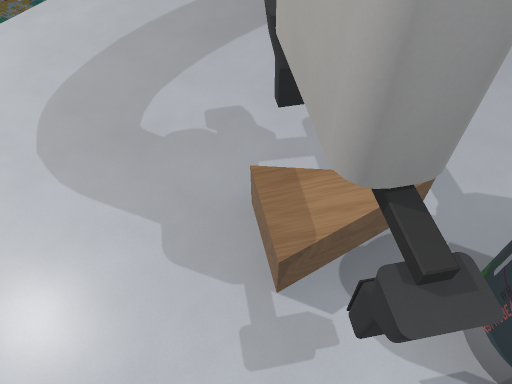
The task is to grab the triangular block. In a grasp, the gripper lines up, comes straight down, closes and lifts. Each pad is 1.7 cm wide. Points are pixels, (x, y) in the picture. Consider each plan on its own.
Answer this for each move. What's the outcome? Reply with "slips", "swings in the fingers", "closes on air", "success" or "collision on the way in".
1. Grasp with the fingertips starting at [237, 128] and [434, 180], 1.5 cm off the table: closes on air
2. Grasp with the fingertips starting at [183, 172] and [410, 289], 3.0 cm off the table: closes on air
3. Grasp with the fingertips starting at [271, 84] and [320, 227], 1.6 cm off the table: collision on the way in
